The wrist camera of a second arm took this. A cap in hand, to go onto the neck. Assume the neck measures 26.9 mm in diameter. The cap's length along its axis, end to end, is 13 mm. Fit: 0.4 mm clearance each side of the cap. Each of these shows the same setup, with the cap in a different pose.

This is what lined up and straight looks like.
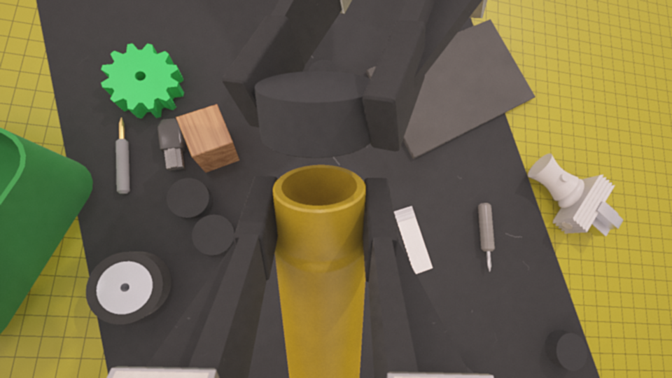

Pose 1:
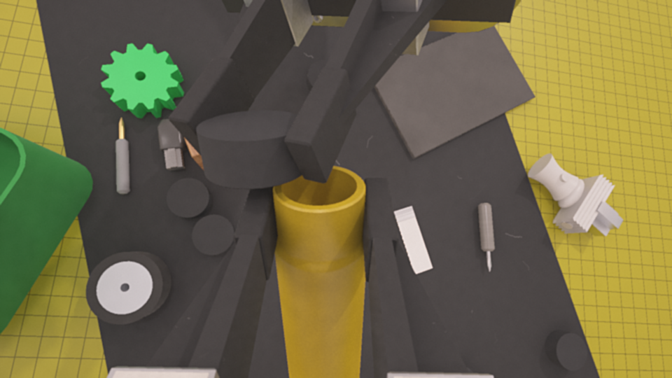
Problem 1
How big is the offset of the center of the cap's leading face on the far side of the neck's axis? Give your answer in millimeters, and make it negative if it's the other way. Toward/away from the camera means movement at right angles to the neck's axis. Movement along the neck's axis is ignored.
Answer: +7.0
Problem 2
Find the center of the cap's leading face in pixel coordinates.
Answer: [258, 166]
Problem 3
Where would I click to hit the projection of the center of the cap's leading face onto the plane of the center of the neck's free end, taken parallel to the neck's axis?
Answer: [259, 177]
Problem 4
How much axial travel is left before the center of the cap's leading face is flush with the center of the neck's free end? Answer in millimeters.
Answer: 3.7 mm
